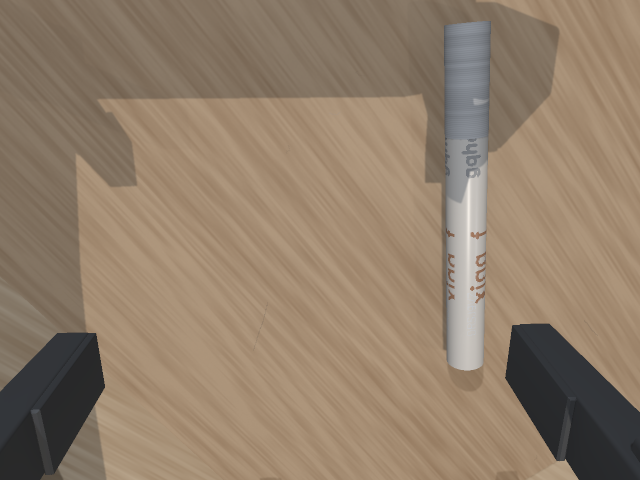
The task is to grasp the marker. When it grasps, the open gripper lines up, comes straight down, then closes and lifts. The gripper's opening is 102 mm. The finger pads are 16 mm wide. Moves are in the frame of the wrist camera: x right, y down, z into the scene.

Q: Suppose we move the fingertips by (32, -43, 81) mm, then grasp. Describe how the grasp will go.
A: It's held firmly, and lifts cleanly.
